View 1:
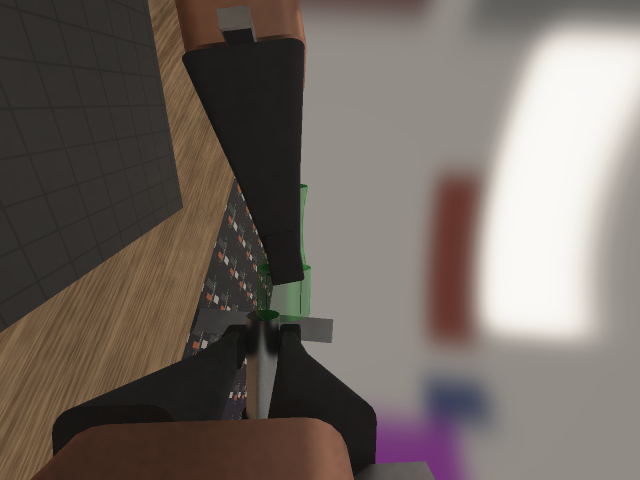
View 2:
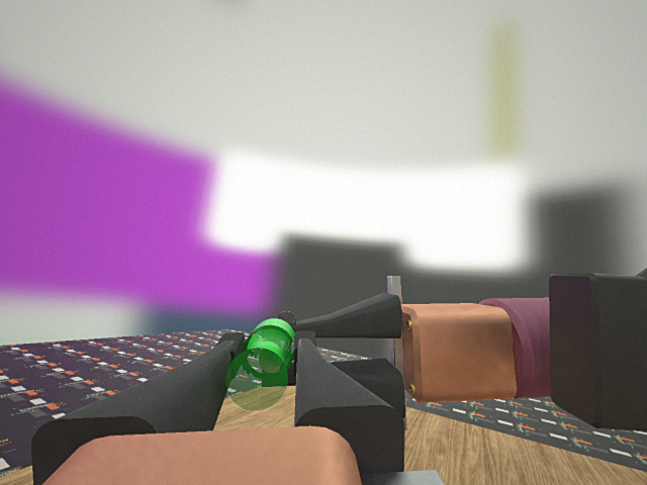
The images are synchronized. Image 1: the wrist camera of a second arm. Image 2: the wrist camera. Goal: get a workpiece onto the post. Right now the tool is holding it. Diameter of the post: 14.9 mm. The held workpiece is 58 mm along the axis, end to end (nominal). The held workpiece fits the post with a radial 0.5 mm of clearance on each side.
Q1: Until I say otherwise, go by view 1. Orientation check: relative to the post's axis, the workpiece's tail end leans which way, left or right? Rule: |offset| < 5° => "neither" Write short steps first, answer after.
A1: Leading end at (283, 313)
10 mm back along its center line: (283, 291)
If it were straight, that would be at (283, 291)
The difference has a component of 0.0 px left
At about 2.2 px/mm, that's 0.0 / 2.2 = 0.0 mm
Its tail end leans asin(0.0 / 10) = 0° that way
=> neither
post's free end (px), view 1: (263, 314)
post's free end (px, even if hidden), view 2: (272, 358)
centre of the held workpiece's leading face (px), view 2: (273, 341)
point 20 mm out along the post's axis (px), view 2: (268, 370)
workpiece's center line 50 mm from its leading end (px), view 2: (260, 371)
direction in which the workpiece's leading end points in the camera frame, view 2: [-0.08, 0.12, 0.99]
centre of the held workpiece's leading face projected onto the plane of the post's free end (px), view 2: (273, 340)
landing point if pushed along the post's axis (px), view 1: (283, 315)
